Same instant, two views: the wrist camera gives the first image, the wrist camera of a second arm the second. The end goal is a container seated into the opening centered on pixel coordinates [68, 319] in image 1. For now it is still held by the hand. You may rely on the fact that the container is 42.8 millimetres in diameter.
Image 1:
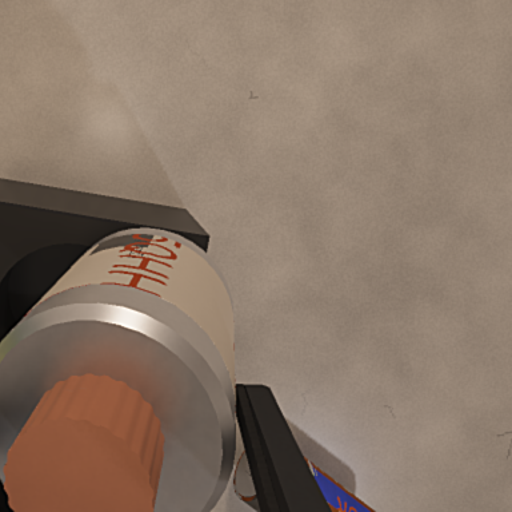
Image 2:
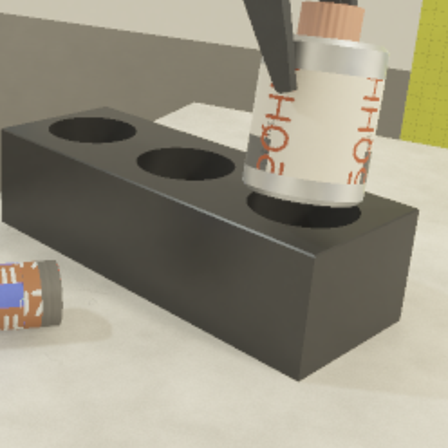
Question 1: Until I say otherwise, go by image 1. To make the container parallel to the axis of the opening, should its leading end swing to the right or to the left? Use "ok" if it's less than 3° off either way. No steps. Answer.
left
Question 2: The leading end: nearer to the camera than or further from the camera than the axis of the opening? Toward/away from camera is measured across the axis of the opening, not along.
nearer
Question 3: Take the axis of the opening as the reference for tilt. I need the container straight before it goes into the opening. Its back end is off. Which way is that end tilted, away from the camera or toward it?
Away from the camera.
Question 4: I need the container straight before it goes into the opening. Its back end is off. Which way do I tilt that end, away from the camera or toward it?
Toward the camera.
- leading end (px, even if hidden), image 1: (148, 307)
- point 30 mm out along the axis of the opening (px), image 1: (58, 366)
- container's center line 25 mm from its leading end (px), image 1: (131, 350)
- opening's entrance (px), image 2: (302, 205)
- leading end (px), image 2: (300, 194)
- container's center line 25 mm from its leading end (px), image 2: (312, 125)
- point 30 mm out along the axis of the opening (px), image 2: (312, 132)
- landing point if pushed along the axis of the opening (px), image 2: (296, 227)
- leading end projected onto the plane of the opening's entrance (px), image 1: (145, 291)
